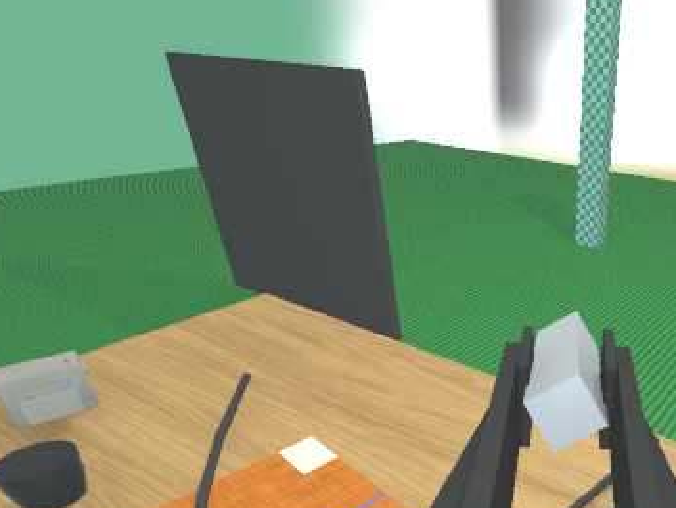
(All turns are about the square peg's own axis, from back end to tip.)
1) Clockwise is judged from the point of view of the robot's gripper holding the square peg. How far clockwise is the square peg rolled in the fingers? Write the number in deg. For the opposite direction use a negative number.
-30
